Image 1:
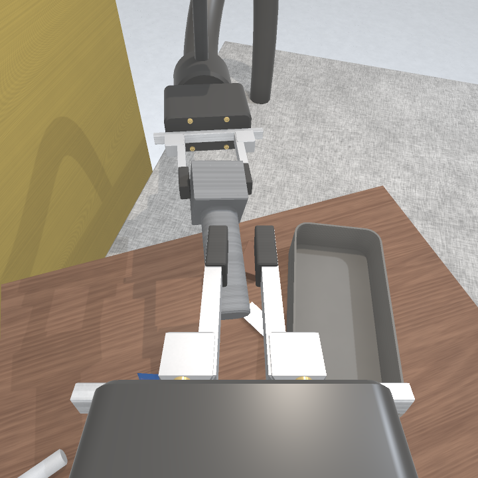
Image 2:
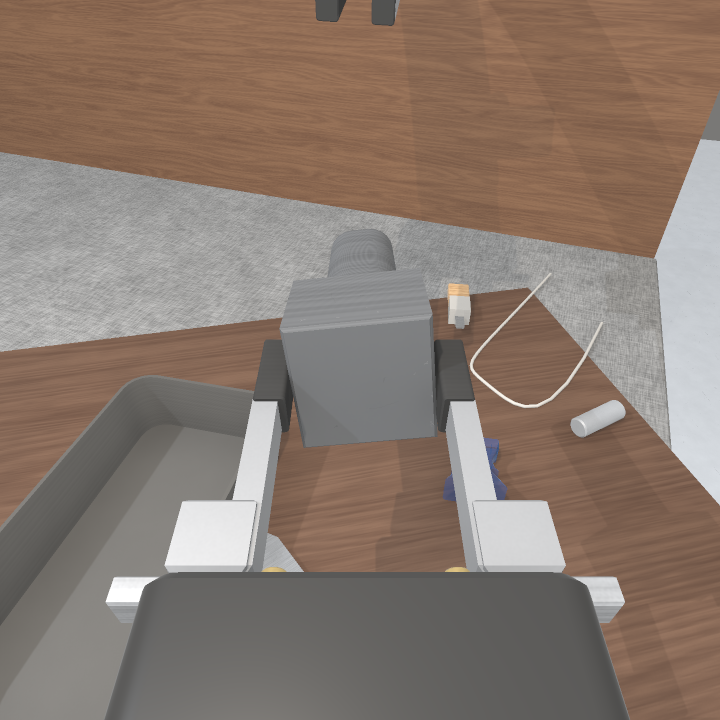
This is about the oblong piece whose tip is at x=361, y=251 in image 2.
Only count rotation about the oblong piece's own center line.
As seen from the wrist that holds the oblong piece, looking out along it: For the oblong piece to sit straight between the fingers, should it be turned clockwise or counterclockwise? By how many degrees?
6° clockwise
